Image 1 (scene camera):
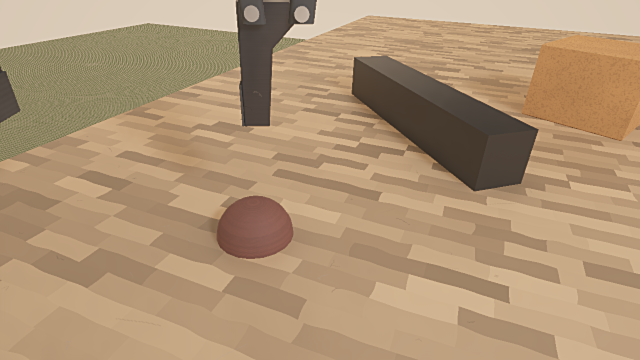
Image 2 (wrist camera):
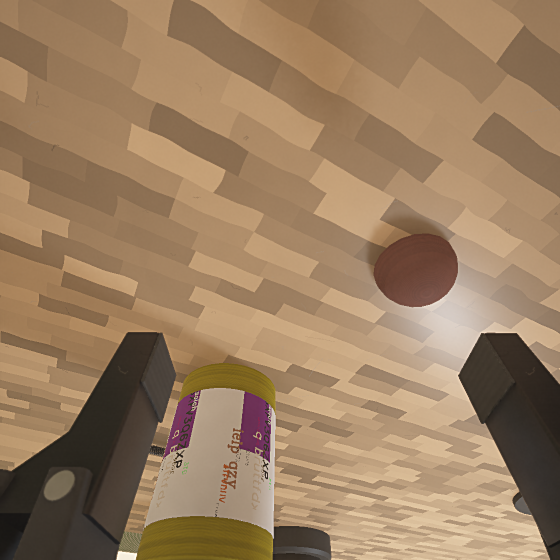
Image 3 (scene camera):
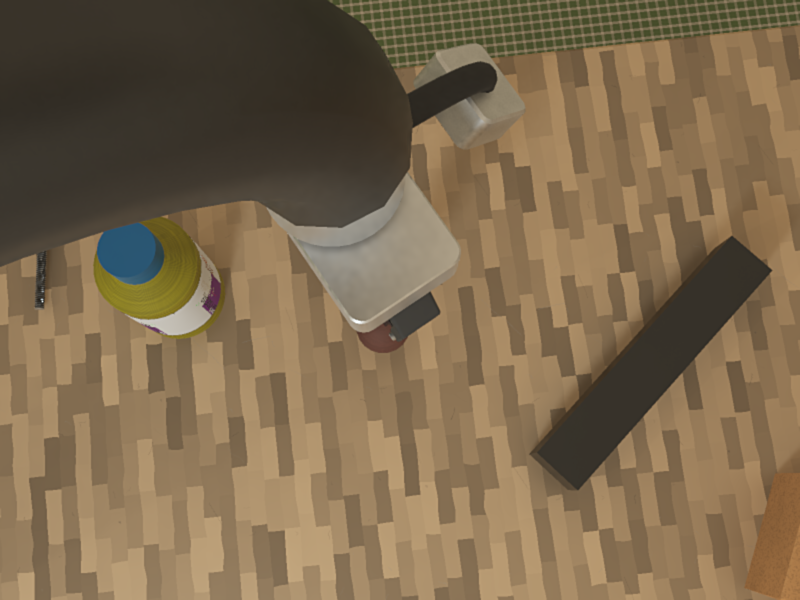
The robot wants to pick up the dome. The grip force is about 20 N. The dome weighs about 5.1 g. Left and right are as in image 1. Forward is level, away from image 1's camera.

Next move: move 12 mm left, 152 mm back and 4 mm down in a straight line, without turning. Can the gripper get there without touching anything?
No.
